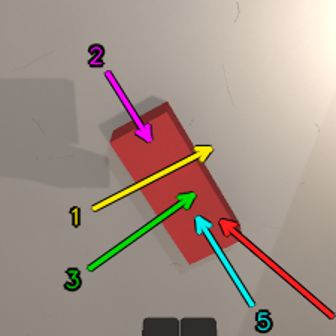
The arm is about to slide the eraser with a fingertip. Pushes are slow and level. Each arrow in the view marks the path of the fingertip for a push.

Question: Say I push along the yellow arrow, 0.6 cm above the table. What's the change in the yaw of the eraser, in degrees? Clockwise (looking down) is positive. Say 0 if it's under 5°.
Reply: 53
